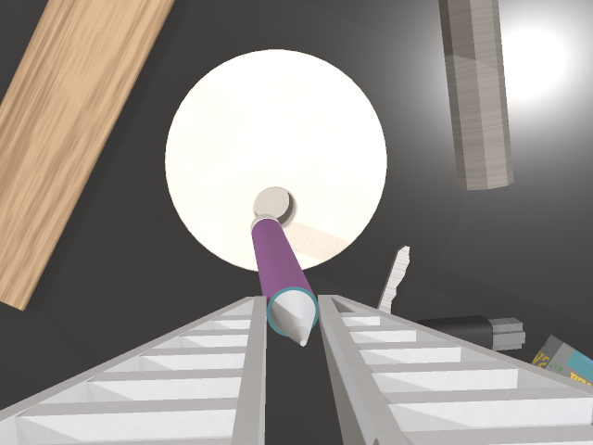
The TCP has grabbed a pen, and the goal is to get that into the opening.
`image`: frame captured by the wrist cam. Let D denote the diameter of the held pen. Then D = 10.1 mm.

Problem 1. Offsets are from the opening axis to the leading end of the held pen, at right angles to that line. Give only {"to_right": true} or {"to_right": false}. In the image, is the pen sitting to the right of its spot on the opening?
{"to_right": false}
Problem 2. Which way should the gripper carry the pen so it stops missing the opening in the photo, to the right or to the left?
It should carry it to the right.
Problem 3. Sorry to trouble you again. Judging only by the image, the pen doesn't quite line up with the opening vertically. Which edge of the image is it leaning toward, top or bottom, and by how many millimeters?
Bottom, 6 mm
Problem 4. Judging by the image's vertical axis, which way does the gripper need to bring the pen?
Up
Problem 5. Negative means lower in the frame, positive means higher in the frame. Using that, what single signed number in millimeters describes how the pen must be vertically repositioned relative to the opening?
+6 mm
